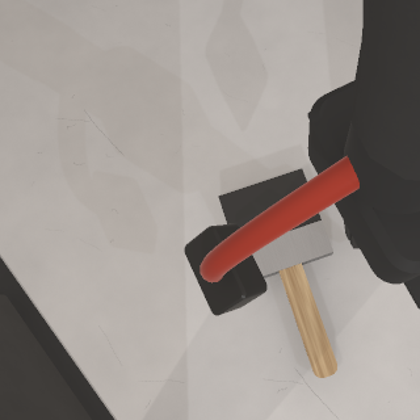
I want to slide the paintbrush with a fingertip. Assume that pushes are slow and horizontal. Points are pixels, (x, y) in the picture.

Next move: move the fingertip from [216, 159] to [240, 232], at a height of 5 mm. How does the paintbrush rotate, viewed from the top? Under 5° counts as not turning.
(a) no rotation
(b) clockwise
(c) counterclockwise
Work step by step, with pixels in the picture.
In the picture, it goes mostly down.
The center of mass is at [285, 253].
The push's line passes left of the center of mass.
Pushing down, left of the center of mass, turns it counterclockwise.
Answer: c
